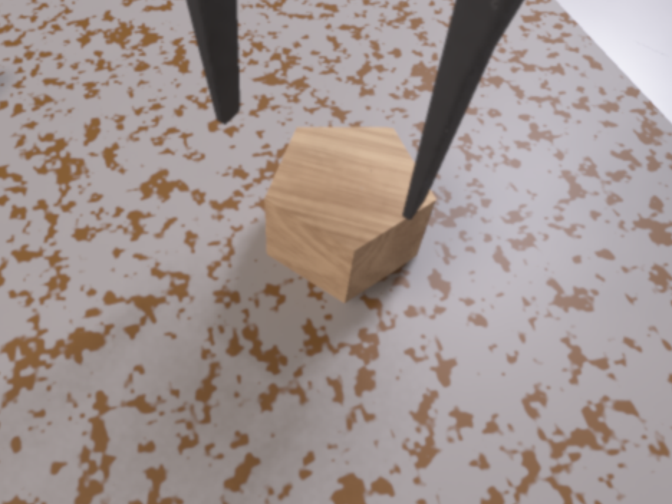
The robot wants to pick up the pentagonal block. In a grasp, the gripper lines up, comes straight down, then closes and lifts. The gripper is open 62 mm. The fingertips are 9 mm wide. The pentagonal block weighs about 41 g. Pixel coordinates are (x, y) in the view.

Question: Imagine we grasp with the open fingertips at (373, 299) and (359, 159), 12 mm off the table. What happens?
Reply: It's held firmly, and lifts cleanly.
